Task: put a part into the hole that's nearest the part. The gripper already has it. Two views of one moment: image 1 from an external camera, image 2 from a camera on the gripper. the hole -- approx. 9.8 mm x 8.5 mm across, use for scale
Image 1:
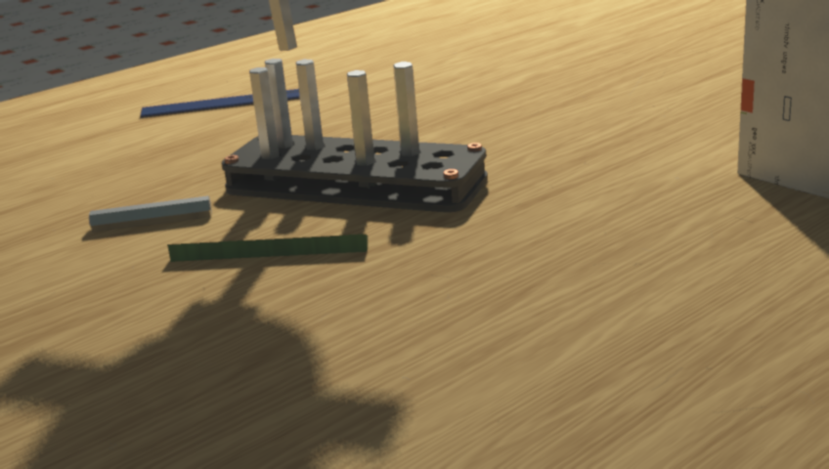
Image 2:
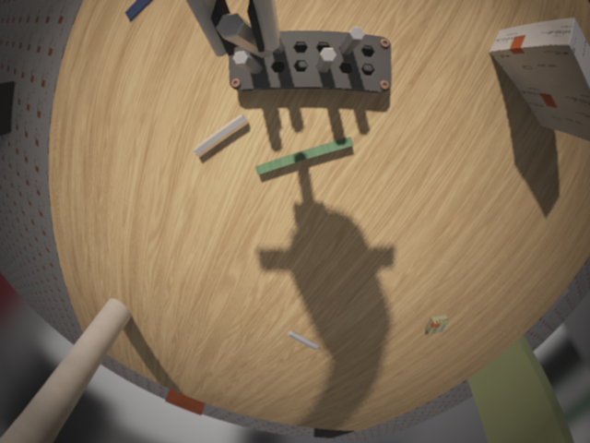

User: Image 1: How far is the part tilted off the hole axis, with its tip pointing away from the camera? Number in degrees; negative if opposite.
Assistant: 2
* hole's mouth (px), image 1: (301, 157)
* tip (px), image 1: (288, 48)
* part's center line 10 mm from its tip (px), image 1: (283, 25)
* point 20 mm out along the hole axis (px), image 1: (295, 114)
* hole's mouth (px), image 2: (278, 66)
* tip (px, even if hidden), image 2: (265, 49)
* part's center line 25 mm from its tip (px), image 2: (252, 40)
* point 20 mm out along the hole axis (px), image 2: (274, 61)
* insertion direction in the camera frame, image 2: [0.05, -0.46, 0.89]
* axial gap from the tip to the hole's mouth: 49.4 mm
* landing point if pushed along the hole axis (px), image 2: (278, 65)
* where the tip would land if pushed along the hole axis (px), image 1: (301, 156)
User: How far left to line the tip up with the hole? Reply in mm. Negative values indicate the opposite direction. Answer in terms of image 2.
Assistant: 0.0
